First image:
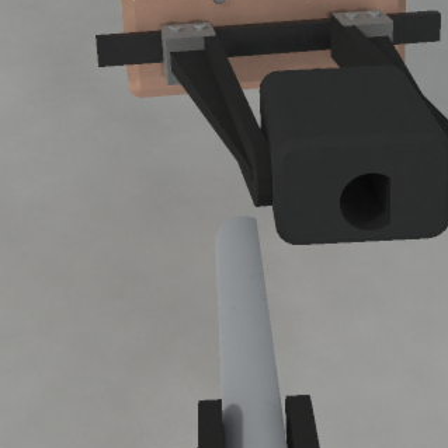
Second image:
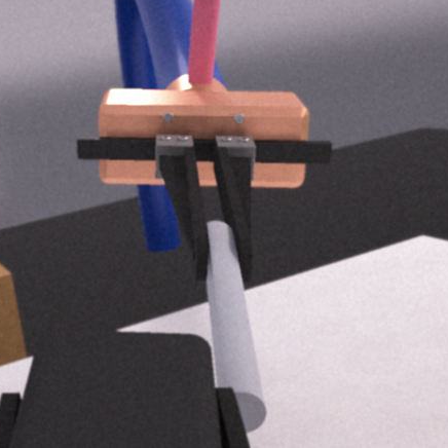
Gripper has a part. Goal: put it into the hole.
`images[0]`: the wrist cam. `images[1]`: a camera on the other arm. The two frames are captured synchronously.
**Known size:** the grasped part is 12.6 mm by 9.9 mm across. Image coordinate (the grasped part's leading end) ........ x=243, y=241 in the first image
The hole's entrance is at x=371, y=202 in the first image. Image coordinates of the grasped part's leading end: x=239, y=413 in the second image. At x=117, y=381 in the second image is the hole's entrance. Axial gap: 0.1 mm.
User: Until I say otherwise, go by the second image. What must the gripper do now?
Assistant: Twist the part 5.0 deg clockwise, as seen from its tail end. Move the part 28.2 mm left and 9.6 mm closer to the camera. Then guide it straight in.

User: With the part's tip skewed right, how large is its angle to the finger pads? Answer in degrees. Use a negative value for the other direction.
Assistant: 0.0
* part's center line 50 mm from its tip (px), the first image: x=256, y=369
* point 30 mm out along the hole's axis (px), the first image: x=397, y=266
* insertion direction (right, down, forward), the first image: [-0.03, -0.32, 0.95]
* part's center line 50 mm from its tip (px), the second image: x=223, y=296
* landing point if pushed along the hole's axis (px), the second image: x=239, y=413
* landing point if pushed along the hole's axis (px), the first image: x=243, y=241
